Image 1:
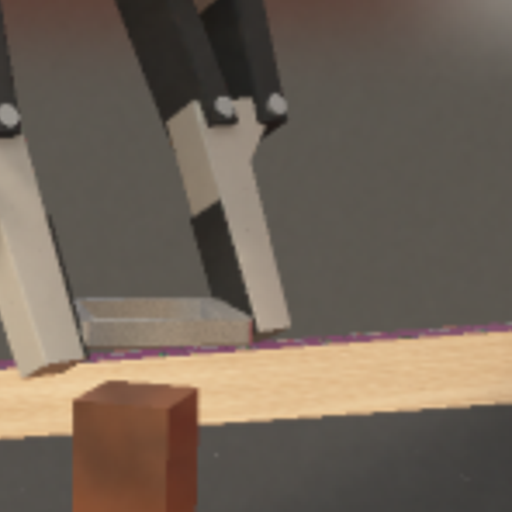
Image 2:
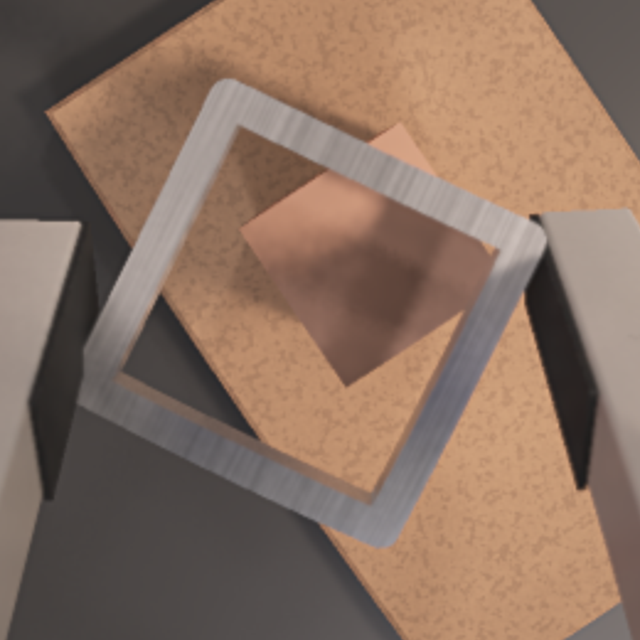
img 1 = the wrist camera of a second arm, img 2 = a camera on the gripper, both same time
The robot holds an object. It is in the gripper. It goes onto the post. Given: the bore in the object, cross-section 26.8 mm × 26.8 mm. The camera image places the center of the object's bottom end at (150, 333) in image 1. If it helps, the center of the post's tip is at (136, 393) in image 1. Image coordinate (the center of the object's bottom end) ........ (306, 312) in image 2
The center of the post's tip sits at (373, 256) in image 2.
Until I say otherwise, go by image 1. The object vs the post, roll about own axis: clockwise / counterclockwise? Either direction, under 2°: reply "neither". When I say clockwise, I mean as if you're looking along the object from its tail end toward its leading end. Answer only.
Counterclockwise
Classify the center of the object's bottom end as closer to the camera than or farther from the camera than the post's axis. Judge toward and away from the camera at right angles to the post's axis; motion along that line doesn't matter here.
Farther
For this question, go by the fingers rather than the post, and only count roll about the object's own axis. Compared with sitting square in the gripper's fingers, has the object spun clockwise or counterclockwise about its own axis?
Clockwise
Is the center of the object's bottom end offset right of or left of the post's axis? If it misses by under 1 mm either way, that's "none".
Right
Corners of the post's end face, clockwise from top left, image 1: (71, 400), (108, 379), (199, 387), (168, 408)
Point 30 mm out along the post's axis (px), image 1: (138, 243)
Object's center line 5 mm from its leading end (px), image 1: (151, 309)
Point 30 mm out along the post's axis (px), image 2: (390, 281)
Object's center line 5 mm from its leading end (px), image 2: (304, 318)
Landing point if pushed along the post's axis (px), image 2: (307, 300)
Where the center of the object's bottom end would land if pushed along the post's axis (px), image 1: (150, 385)
